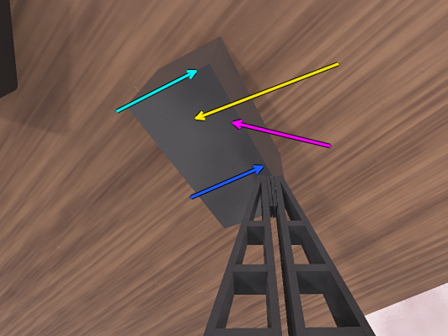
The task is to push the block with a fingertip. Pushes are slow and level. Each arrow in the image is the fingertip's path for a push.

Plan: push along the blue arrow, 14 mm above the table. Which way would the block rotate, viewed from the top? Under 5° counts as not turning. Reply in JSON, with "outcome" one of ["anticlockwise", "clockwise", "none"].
{"outcome": "anticlockwise"}

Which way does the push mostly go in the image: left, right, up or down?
right

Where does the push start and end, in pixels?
From (191, 197) to (261, 166)
